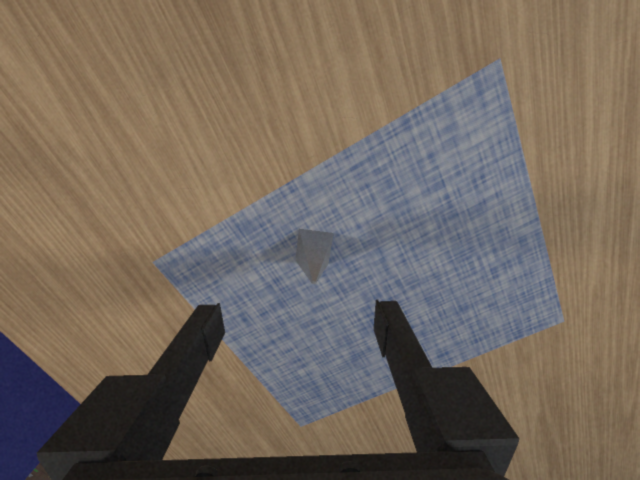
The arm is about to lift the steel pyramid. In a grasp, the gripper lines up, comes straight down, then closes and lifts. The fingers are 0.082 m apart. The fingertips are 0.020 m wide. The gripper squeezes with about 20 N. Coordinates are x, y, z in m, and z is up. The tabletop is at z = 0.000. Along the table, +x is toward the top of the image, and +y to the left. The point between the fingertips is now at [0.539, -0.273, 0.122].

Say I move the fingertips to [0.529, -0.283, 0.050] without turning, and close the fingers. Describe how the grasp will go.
It's held firmly, and lifts cleanly.

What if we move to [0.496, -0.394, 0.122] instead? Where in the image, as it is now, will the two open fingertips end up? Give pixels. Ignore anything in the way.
[432, 373] and [564, 369]

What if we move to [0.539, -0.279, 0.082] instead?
[251, 279] and [368, 277]
